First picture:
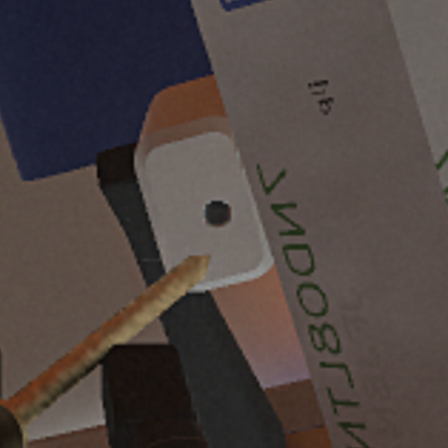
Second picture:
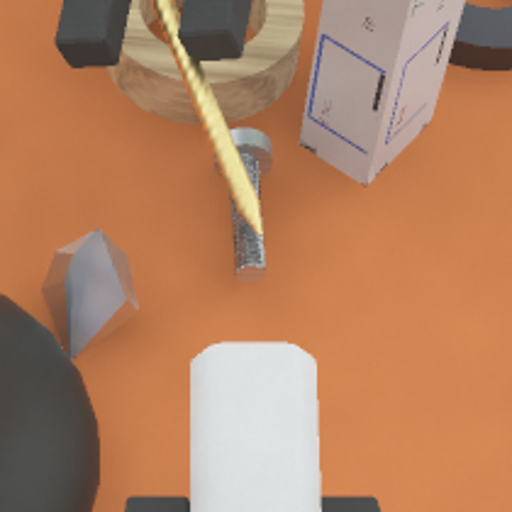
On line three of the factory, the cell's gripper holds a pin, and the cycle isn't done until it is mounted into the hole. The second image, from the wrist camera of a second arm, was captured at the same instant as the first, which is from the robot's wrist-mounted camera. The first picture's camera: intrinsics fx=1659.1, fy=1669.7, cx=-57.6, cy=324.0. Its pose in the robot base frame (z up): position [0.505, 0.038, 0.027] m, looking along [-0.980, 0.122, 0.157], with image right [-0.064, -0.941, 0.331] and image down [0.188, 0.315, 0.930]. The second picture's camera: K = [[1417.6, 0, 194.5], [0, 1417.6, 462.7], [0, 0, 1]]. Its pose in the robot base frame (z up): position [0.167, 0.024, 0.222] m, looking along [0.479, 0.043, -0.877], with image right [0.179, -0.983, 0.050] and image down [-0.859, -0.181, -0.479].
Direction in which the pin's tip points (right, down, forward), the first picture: [0.50, -0.33, 0.80]
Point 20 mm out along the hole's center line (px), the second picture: x=259, y=242

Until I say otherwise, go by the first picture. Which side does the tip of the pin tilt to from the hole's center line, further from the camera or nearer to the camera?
Nearer

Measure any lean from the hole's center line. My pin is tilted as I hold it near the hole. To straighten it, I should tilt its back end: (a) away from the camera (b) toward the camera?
b
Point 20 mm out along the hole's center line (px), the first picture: x=210, y=260
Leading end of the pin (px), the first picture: x=209, y=256
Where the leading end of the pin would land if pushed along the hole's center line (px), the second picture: x=263, y=377
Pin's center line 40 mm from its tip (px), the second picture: x=174, y=30
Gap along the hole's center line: 21.9 mm
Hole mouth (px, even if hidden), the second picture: x=262, y=373
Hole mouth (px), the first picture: x=216, y=213
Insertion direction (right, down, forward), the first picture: [0.19, -0.37, 0.91]
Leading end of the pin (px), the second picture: x=260, y=235
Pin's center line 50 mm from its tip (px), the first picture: x=32, y=399
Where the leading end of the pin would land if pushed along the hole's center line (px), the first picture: x=216, y=204

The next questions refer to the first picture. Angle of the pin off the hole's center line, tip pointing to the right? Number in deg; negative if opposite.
19

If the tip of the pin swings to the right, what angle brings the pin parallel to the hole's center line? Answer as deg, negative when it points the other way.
-19
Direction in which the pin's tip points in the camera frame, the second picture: [0.31, 0.85, -0.43]

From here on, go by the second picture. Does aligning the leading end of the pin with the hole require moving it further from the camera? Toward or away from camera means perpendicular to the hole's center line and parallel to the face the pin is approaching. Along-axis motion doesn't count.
No

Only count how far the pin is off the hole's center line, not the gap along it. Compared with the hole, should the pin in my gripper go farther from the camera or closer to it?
It should go closer to the camera.

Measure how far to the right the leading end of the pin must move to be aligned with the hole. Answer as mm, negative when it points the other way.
-0.2
